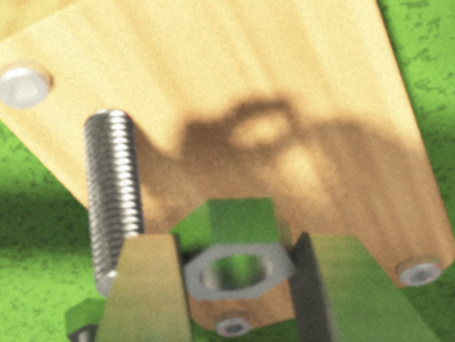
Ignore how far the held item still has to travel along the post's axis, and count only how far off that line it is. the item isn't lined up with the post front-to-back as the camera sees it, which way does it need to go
back, away from the camera
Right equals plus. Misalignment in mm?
11 mm
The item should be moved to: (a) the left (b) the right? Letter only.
a
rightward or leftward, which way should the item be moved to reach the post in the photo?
leftward
